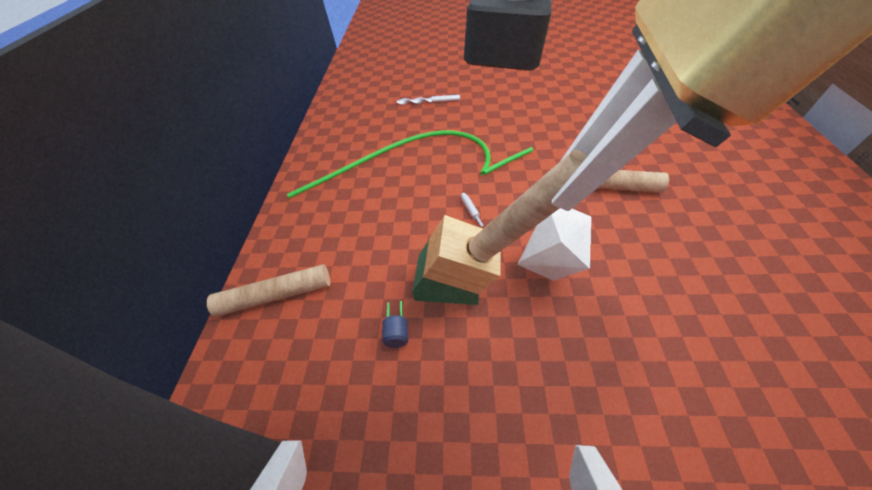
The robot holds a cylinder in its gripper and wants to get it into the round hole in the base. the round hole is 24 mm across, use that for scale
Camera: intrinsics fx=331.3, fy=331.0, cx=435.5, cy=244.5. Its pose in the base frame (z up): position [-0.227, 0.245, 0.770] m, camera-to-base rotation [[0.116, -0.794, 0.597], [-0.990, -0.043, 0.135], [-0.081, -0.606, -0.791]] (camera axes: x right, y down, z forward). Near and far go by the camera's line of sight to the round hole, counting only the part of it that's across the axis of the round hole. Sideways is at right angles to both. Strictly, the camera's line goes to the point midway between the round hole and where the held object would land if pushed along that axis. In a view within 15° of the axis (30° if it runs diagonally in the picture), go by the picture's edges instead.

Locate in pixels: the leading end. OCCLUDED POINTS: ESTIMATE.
(480, 248)

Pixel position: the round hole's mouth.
(479, 249)

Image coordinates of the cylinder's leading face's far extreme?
(487, 241)

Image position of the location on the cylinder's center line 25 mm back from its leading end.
(497, 235)

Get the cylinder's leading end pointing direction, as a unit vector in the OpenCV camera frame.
[-0.43, 0.43, 0.79]

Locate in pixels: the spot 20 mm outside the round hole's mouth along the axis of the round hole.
(491, 237)

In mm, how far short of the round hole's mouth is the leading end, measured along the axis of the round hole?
1.5 mm

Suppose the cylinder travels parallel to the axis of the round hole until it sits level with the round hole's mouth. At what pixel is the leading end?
(479, 249)

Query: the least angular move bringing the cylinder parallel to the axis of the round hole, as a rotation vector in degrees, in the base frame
[-4, 4, 2]

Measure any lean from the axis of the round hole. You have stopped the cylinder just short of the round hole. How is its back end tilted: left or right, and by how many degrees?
Right, 6°

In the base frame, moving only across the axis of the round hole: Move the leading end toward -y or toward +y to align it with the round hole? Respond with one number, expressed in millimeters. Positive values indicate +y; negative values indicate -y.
0.1

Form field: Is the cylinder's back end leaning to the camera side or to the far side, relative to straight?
The back end leans 2° to the camera side.
